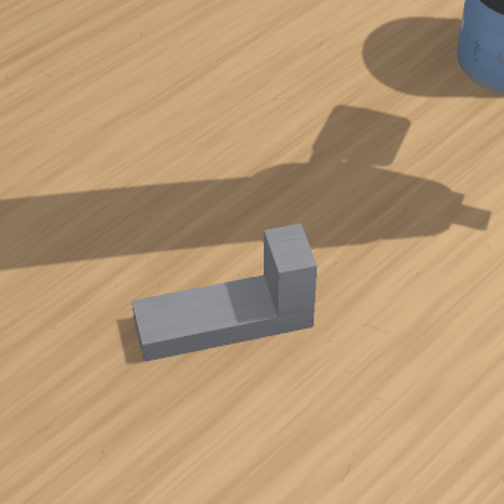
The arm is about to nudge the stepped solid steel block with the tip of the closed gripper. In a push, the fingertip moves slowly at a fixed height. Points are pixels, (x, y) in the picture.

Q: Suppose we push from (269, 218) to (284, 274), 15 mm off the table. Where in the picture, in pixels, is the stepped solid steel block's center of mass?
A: (245, 299)

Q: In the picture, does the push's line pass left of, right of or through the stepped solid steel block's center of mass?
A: Right of it

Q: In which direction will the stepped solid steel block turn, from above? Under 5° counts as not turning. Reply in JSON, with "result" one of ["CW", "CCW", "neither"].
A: {"result": "CW"}
